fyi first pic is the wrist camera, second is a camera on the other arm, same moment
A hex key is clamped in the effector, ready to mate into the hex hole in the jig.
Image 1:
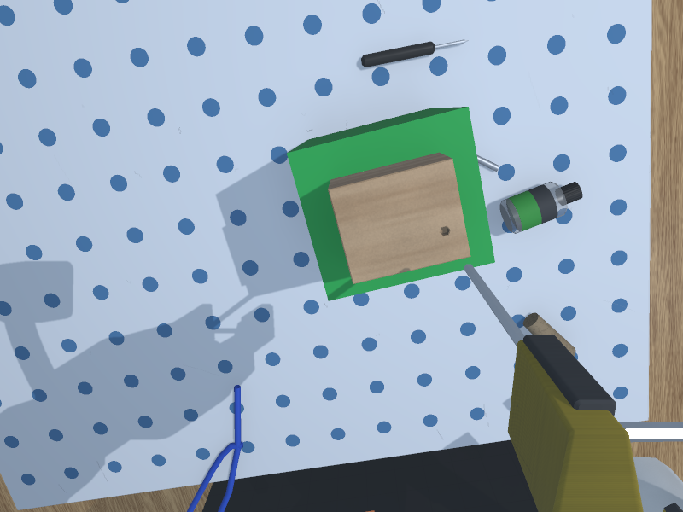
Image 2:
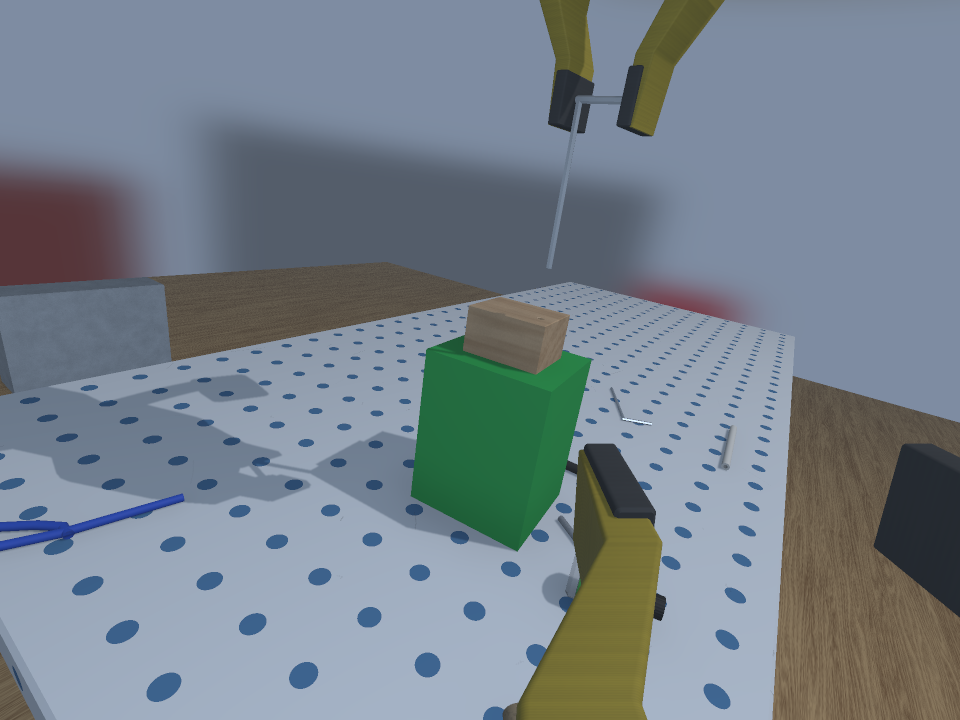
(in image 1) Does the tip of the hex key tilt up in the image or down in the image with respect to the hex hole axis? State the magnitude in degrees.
Up, 3°
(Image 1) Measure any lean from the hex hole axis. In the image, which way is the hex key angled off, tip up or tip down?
Tip up
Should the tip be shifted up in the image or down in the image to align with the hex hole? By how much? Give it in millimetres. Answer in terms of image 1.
Up, 5.2 mm
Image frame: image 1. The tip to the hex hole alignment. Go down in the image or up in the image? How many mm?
Up, 5.2 mm
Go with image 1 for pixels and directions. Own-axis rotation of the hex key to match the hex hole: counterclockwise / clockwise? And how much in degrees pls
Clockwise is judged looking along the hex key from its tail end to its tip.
Unclear from this view: probably between 9° clockwise and 20° counterclockwise. I'd look again from closer, or from another side.
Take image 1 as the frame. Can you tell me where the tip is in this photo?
(468, 267)
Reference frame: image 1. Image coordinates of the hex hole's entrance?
(444, 231)
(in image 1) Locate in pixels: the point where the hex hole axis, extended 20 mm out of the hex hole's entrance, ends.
(455, 245)
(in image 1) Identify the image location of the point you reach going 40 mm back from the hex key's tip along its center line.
(509, 325)
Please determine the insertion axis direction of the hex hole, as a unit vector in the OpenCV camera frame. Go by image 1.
[0.00, -0.28, 0.96]
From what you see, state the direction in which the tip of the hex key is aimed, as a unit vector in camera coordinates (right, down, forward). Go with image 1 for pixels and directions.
[-0.02, -0.33, 0.95]
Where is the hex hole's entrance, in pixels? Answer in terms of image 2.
(540, 318)
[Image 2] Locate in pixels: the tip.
(548, 268)
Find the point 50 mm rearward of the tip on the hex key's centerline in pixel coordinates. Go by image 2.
(567, 167)
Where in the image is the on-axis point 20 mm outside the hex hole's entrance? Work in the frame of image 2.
(547, 283)
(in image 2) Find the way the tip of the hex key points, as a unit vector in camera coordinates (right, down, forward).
[-0.12, 0.91, 0.39]
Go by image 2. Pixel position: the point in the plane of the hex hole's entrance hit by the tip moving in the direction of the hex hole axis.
(538, 320)
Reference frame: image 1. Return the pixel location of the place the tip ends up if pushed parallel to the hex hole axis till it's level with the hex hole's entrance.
(450, 244)
